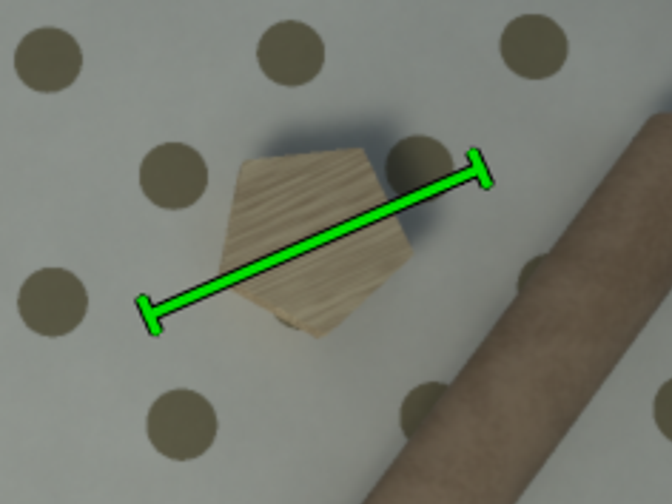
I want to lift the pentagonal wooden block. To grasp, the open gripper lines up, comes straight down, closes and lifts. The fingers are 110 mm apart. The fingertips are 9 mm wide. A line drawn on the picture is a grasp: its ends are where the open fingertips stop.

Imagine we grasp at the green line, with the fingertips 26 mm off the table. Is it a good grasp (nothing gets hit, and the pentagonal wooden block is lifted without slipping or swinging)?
No.
